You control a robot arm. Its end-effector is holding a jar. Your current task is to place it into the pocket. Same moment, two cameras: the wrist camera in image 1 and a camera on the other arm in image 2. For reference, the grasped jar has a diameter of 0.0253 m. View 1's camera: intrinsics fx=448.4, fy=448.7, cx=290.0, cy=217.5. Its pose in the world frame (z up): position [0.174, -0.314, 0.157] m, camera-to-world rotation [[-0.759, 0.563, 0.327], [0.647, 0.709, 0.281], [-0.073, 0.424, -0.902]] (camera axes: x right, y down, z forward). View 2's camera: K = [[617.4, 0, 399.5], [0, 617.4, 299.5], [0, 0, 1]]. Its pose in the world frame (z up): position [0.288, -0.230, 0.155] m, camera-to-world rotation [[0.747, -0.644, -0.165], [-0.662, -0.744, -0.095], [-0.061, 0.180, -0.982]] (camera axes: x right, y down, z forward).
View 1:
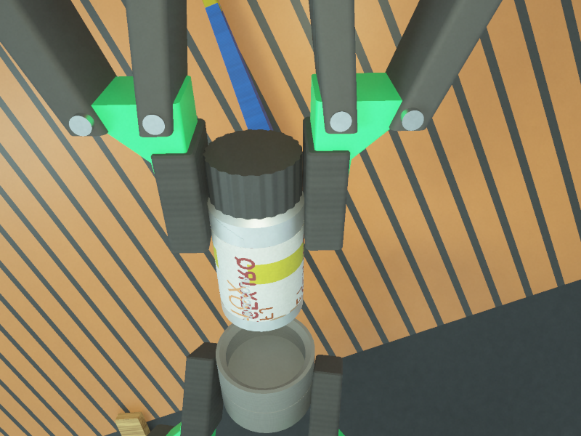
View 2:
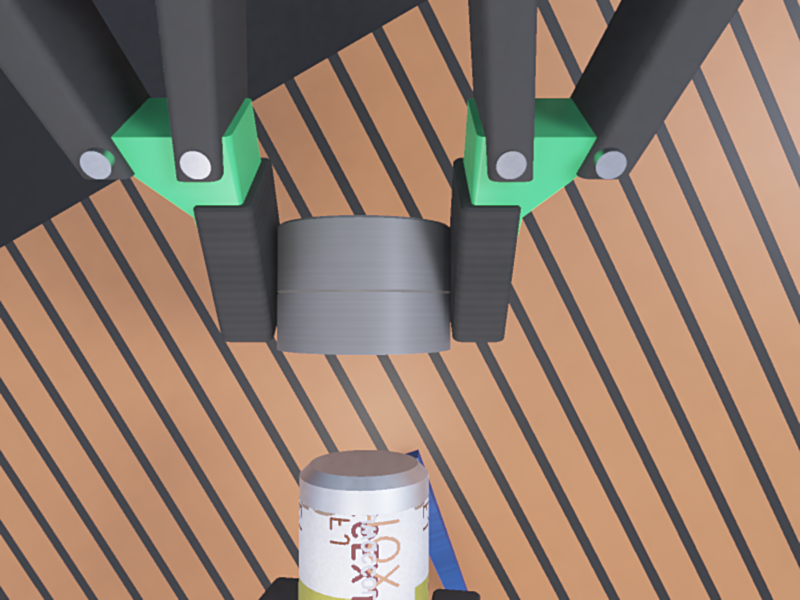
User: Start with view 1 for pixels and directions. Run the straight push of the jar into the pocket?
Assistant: Yes. It's lined up and straight, so slide it straight in.
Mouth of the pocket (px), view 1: [265, 348]
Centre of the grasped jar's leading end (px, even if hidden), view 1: [262, 303]
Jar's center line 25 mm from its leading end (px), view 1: [258, 241]
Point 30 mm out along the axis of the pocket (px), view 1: [261, 286]
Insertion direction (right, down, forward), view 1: [0.01, 0.81, 0.59]
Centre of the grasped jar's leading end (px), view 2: [364, 462]
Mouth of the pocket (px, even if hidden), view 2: [364, 348]
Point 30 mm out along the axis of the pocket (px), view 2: [364, 500]
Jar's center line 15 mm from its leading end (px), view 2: [364, 538]
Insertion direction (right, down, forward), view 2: [0.00, -1.00, 0.01]
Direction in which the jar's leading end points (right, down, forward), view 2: [0.00, -1.00, 0.01]
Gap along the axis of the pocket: 22.4 mm
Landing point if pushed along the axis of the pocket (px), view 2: [364, 348]
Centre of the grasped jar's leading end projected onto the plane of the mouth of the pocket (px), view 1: [265, 348]
